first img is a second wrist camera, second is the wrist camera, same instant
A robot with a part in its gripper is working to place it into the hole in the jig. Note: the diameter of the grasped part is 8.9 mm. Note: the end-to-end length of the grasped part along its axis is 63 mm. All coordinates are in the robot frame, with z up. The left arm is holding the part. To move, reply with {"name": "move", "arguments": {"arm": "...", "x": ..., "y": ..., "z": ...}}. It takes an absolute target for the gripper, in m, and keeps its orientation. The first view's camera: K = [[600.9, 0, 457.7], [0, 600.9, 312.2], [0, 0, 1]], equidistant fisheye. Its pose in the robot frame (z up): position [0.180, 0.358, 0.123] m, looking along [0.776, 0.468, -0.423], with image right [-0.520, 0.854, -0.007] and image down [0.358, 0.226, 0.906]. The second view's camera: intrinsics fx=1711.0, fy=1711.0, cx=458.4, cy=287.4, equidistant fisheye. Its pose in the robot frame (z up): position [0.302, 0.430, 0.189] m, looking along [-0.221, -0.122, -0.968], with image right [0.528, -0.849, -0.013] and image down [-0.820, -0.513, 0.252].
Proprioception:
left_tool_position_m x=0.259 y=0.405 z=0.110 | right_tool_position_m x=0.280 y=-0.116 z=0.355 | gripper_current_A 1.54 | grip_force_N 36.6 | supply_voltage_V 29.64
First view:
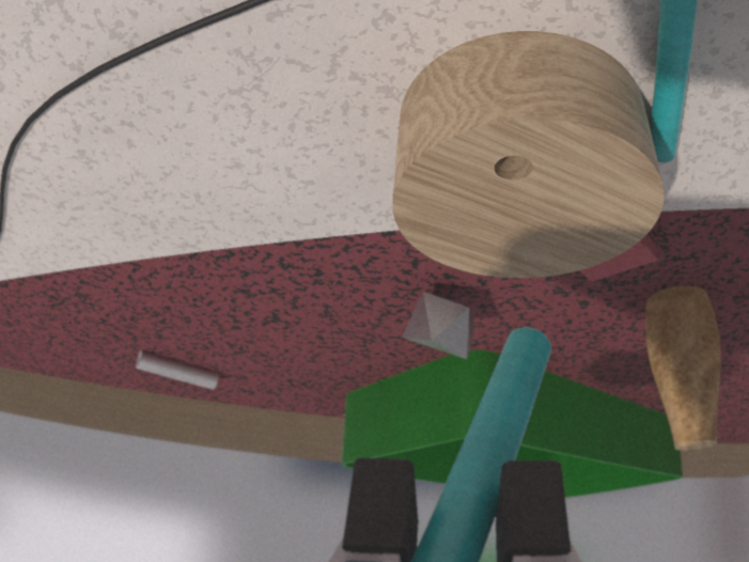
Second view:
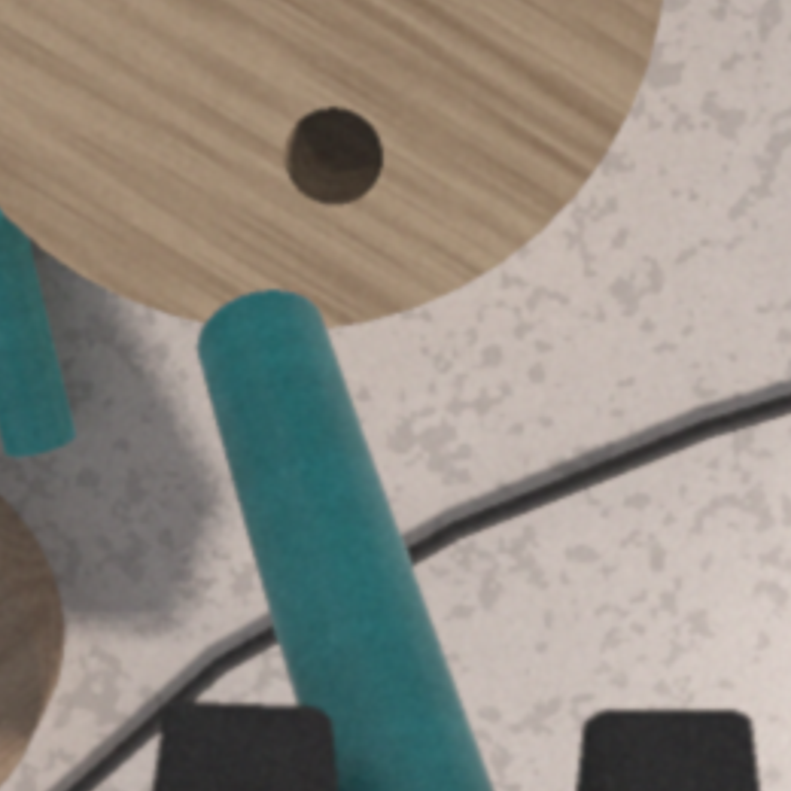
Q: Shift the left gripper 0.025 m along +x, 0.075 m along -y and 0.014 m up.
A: {"name": "move", "arguments": {"arm": "left", "x": 0.284, "y": 0.330, "z": 0.124}}
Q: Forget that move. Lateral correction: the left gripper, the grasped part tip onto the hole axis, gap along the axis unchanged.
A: {"name": "move", "arguments": {"arm": "left", "x": 0.263, "y": 0.406, "z": 0.110}}
